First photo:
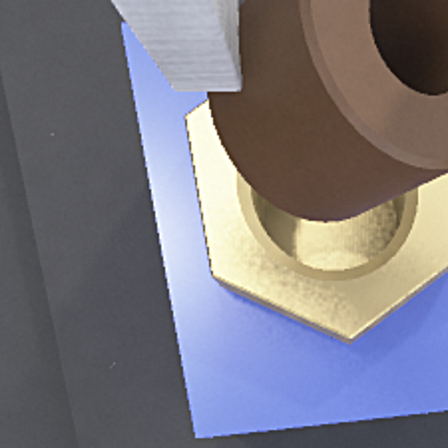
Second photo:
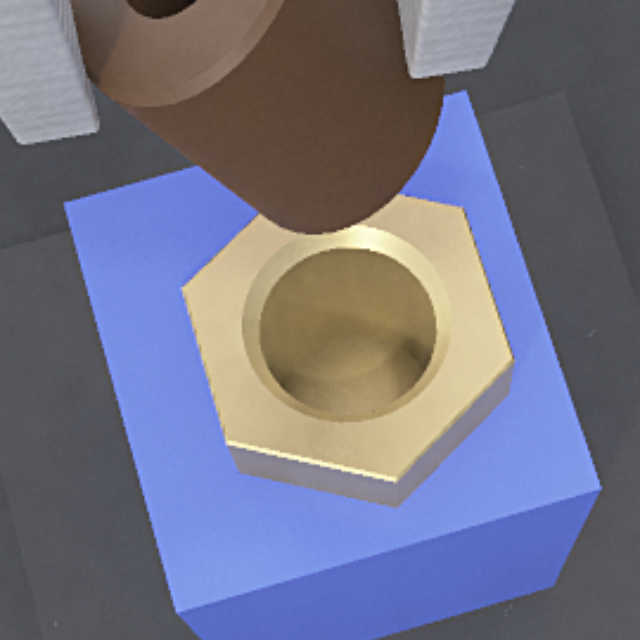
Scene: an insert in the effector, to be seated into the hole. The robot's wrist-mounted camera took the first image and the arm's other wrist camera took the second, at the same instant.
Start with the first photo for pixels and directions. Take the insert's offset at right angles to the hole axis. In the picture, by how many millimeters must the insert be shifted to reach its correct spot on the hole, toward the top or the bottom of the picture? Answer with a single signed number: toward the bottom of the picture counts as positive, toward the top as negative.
-1.2 mm
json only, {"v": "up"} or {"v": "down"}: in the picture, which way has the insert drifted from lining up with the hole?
{"v": "down"}
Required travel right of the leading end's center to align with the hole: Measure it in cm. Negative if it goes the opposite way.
0.15
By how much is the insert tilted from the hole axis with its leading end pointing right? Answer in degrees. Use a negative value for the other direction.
-26
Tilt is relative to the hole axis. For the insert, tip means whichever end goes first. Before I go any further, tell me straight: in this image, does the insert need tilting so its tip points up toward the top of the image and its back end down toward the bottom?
Yes
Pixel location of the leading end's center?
(309, 113)
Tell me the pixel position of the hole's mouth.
(328, 187)
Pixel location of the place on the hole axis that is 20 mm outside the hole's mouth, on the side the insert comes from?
(325, 149)
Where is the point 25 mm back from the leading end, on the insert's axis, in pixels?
(420, 31)
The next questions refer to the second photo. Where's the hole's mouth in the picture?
(346, 322)
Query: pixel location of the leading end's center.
(334, 112)
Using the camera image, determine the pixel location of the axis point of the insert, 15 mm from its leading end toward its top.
(248, 22)
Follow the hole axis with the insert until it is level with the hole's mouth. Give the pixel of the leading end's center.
(356, 312)
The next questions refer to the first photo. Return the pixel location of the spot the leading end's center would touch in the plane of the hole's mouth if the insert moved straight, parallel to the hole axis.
(319, 195)
